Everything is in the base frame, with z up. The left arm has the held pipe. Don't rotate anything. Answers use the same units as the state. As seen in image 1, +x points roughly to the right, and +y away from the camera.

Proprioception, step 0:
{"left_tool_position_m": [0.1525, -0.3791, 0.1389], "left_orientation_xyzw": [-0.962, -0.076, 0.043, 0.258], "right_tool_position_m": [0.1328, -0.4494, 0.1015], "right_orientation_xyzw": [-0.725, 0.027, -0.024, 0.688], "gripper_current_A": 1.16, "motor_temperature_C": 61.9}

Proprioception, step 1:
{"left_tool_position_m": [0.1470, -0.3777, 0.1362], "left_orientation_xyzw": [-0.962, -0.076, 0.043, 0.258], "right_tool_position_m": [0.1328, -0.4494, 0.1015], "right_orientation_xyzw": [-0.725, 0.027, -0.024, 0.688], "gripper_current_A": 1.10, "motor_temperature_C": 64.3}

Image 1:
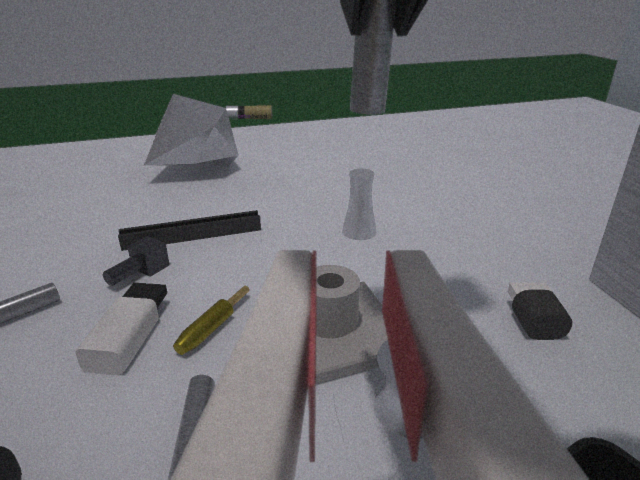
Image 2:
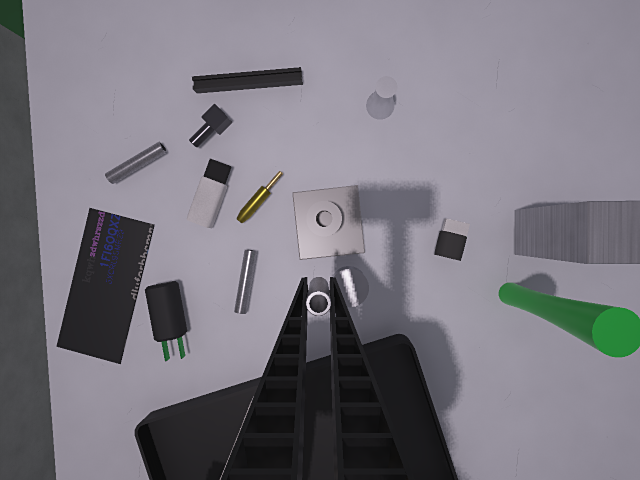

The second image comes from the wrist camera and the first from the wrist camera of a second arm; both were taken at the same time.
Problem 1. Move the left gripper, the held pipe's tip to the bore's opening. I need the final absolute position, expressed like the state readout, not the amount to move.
[0.1405, -0.3404, 0.0522]
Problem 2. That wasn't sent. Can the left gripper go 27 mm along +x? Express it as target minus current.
[0.0270, 0.0000, 0.0000]
